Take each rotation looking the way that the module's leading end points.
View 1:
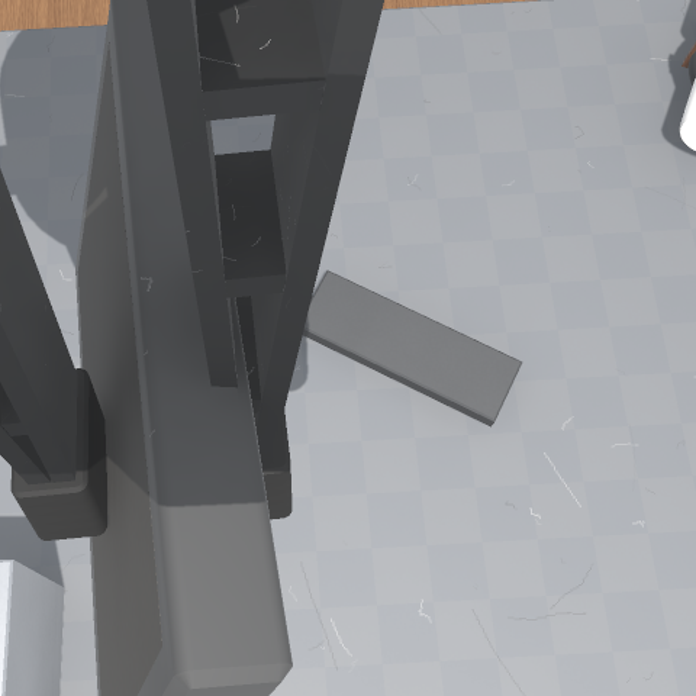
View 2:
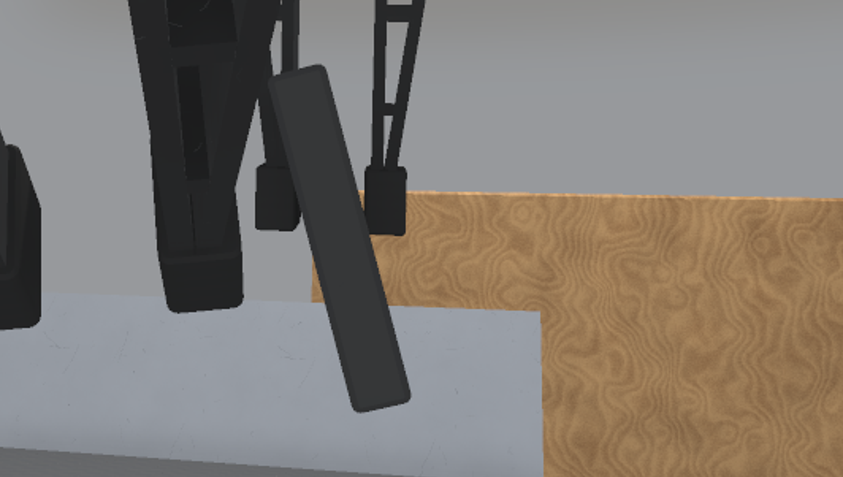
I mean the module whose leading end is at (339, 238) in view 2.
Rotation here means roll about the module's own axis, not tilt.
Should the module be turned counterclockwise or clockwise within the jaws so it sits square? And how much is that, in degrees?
15.9 degrees counterclockwise

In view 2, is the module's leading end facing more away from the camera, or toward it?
Toward
